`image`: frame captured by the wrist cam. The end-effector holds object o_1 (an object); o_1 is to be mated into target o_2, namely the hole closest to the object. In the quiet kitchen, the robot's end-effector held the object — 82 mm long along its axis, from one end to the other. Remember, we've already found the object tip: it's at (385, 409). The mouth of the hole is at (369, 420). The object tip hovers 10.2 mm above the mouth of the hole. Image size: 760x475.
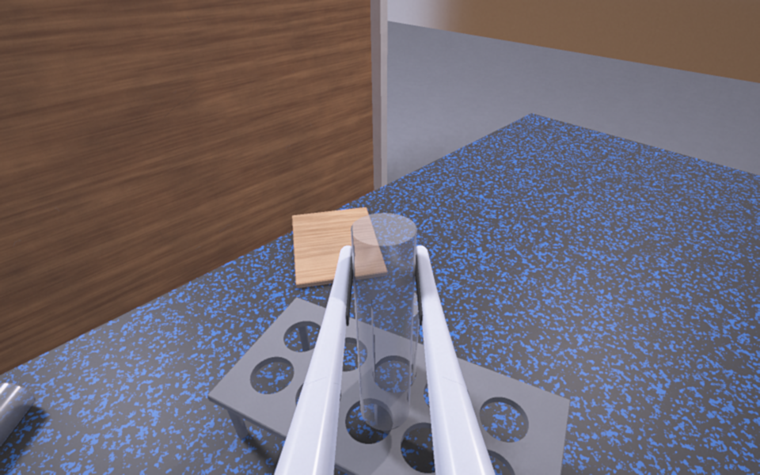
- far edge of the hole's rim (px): (369, 398)
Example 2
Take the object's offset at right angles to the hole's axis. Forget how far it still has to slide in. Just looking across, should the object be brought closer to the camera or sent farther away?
farther away
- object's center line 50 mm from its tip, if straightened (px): (385, 324)
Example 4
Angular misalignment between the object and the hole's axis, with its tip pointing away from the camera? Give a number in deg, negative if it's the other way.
-6
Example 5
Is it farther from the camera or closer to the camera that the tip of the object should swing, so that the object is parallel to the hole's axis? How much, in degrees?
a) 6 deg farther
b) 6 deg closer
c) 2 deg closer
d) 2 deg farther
a
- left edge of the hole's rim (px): (345, 420)
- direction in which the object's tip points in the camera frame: [0.01, 0.86, 0.51]
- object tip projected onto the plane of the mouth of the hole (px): (385, 423)
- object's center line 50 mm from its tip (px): (384, 313)
